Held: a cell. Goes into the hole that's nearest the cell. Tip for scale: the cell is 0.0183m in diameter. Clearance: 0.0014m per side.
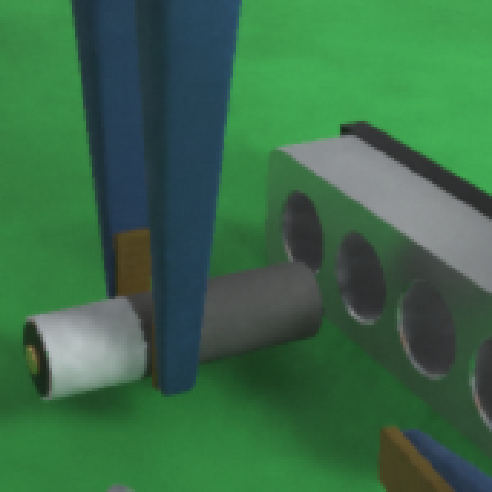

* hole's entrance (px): (359, 278)
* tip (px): (304, 298)
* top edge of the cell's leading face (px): (295, 260)
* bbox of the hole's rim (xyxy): [336, 233, 384, 321]
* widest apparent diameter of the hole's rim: 89 px
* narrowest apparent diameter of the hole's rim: 44 px
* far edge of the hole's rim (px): (338, 283)
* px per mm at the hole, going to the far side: 2.1
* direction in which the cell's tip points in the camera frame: [0.90, -0.21, 0.39]
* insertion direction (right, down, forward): [0.90, -0.21, 0.39]
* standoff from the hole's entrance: 15 mm
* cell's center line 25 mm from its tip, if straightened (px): (206, 320)
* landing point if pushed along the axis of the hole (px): (358, 286)
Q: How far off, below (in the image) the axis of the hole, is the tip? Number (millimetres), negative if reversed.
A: 2
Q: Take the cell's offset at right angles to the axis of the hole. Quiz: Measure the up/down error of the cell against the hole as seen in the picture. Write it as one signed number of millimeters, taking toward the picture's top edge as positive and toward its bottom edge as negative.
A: -2 mm
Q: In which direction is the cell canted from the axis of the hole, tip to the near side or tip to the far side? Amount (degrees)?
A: 0°
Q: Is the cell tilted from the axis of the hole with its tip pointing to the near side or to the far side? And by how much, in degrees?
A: 0°
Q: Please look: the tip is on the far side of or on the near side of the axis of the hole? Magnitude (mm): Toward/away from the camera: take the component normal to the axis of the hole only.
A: 1 mm to the far side
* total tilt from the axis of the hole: 0°
